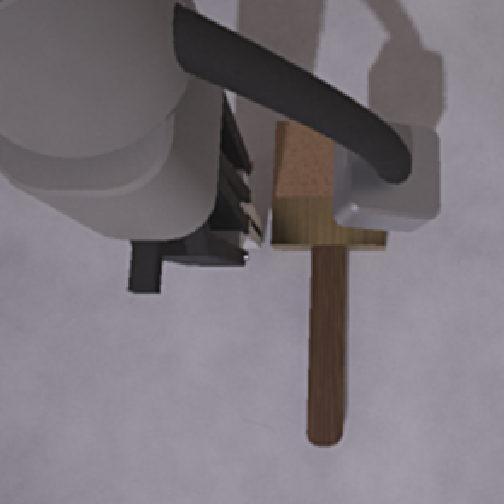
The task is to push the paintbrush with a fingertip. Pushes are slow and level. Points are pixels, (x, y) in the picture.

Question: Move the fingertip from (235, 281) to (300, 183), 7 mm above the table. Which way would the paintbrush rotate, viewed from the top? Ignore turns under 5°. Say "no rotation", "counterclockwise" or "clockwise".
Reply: clockwise
